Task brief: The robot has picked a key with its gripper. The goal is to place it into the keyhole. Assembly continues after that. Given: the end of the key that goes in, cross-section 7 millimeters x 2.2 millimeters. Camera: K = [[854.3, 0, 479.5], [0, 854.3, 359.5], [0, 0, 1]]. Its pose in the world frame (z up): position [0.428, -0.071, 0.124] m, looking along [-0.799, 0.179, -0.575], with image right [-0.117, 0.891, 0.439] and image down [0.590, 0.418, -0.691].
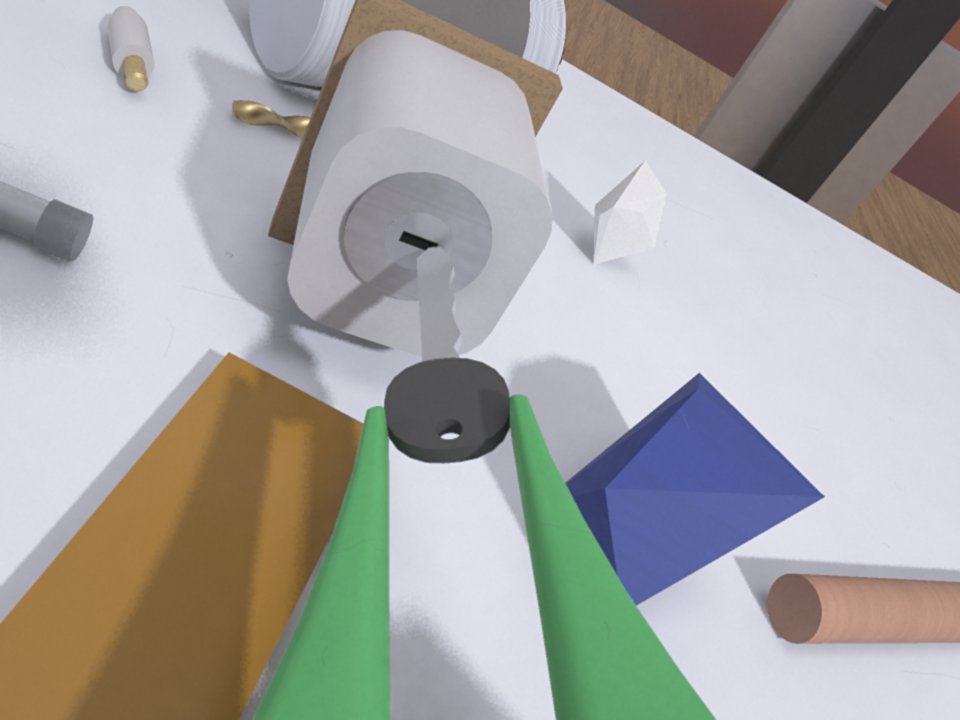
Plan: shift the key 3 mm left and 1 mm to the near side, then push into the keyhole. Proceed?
Not yet. Roll the key 28° clockwise, as seen from its rear end. Then make that move, and slide it straight in.
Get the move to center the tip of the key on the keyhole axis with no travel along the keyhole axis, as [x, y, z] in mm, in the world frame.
[0.6, -3.3, 0.0]
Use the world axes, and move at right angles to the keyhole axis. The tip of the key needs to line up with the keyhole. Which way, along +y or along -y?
-y
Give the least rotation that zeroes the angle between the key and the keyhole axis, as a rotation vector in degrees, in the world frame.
[0, -1, -2]
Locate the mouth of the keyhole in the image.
(418, 242)
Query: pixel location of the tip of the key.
(435, 252)
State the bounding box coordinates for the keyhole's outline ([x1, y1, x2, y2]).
[398, 230, 438, 253]
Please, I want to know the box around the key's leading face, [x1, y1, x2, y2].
[429, 247, 440, 257]
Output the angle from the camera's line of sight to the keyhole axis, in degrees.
33
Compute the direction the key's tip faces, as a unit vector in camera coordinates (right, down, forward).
[-0.09, -0.68, 0.73]
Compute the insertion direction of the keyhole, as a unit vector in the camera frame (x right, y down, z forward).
[-0.06, -0.66, 0.75]
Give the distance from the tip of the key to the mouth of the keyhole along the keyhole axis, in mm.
1
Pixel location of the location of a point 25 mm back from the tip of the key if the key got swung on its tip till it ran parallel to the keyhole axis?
(437, 336)
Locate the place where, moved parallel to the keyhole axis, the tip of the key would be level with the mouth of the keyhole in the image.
(434, 248)
